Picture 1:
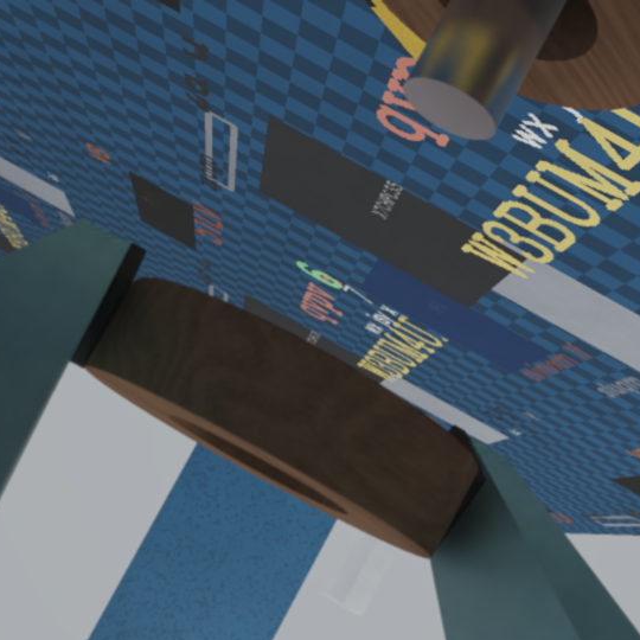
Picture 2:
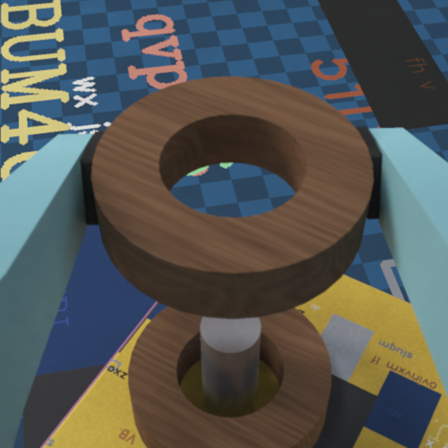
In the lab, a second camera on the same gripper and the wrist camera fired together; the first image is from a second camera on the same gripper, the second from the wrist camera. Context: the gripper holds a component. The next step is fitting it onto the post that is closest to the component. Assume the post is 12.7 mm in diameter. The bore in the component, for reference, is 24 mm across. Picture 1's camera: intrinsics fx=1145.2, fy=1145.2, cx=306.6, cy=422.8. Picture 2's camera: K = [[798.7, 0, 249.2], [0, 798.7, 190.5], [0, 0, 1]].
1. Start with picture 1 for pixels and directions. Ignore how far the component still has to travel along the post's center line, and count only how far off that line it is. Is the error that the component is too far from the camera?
No
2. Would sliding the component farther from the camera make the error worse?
No
